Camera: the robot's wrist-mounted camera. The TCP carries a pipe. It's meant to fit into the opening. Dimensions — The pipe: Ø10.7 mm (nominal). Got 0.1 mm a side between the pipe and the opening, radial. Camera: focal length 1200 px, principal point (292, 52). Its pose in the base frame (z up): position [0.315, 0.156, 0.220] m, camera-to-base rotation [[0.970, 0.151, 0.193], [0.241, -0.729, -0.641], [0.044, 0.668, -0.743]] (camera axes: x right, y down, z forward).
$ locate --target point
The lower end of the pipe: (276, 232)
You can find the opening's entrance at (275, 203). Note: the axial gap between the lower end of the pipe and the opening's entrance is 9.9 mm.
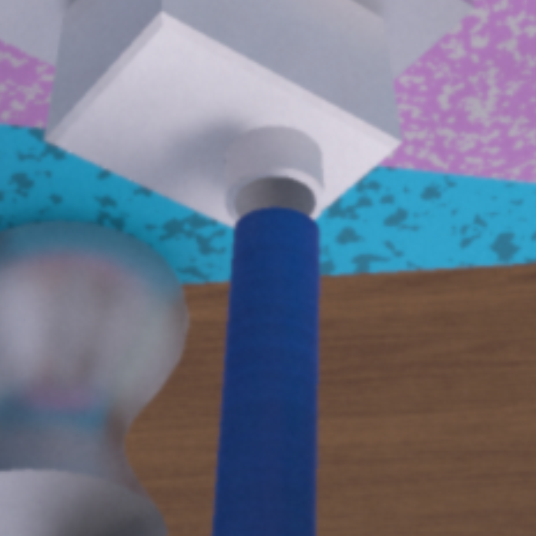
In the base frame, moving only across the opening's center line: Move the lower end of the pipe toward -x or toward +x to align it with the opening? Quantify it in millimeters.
1.5 mm +x

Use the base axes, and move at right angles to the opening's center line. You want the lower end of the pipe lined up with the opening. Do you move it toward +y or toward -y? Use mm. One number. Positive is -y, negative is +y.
5.9

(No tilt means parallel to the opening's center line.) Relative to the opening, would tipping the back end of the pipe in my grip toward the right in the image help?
Yes

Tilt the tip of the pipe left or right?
Left

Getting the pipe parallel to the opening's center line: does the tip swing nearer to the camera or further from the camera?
further

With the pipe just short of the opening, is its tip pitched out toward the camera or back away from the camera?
Out toward the camera

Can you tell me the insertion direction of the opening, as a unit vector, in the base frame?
[0.00, 0.00, -1.00]

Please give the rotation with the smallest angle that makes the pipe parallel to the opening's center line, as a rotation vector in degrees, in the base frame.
[-6, 3, 0]

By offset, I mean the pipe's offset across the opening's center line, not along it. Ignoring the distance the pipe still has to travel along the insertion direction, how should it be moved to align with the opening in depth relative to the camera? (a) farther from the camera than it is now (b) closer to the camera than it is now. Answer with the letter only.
a

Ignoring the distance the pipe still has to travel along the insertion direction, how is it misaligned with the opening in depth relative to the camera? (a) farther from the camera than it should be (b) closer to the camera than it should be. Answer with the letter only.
b

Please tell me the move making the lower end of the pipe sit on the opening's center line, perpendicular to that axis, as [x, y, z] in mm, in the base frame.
[1.5, -5.9, 0.0]
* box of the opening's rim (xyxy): [234, 176, 316, 230]
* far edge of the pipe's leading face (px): (278, 256)
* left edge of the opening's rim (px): (234, 205)
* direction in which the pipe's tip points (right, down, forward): [0.03, -0.73, 0.68]
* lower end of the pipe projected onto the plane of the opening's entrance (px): (274, 172)
